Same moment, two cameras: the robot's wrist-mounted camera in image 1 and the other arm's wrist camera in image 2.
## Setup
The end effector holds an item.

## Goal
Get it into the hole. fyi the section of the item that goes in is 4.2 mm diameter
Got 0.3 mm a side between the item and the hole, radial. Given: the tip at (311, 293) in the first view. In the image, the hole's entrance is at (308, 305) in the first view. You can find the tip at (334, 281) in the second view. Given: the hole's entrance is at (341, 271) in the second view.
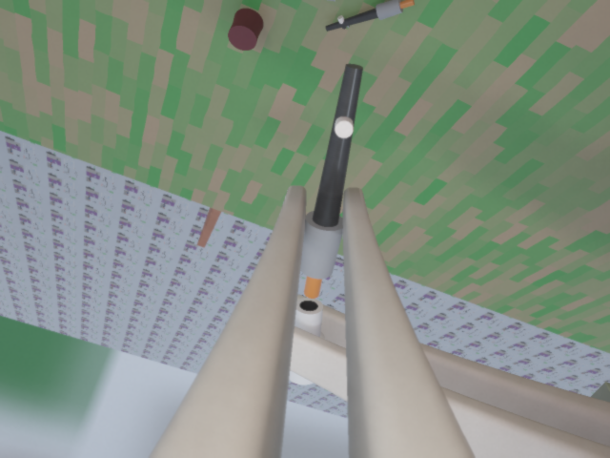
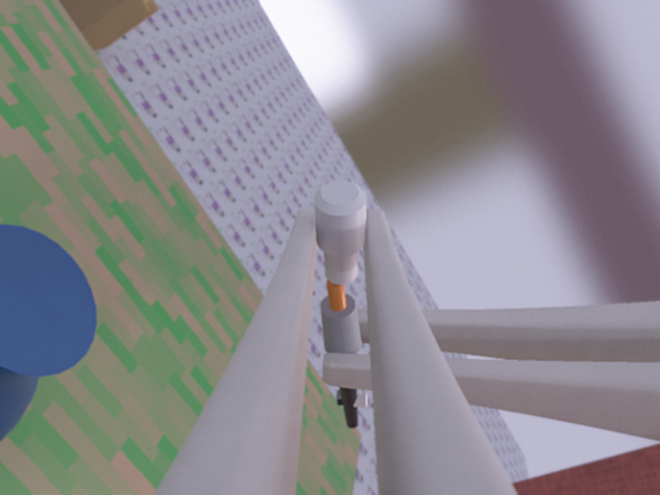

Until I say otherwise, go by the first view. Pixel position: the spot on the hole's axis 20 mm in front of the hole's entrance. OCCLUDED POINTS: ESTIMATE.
(314, 238)
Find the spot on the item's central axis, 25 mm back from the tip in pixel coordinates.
(326, 212)
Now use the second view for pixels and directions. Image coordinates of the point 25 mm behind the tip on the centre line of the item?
(343, 349)
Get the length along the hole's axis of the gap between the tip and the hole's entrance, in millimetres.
3
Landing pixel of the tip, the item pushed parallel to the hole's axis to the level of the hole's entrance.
(334, 273)
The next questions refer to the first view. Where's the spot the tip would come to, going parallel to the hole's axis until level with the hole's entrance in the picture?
(310, 302)
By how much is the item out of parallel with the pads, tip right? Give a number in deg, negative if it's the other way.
-7
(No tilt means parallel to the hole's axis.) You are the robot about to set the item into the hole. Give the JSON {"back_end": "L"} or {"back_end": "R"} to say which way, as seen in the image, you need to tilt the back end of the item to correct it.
{"back_end": "L"}
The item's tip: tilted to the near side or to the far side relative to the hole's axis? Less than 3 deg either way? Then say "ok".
far side
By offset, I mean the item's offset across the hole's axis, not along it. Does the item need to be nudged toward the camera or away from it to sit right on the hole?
Toward it
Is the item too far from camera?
Yes
